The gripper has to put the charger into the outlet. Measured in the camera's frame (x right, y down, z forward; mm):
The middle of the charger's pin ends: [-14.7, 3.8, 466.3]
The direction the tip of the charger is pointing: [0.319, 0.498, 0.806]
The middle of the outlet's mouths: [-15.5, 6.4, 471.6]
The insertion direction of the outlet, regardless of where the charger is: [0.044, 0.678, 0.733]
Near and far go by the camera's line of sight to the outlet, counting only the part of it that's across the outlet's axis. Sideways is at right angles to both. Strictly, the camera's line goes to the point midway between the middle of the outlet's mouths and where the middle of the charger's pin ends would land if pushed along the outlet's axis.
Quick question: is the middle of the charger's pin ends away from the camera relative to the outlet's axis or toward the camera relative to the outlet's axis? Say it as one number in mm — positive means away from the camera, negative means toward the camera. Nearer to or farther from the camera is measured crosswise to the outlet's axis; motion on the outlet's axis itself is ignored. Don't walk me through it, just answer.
-1.8
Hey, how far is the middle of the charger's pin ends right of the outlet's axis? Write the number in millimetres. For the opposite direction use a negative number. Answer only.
0.9
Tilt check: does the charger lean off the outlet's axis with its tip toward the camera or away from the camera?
Away
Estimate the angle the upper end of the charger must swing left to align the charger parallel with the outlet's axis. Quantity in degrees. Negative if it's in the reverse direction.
-17
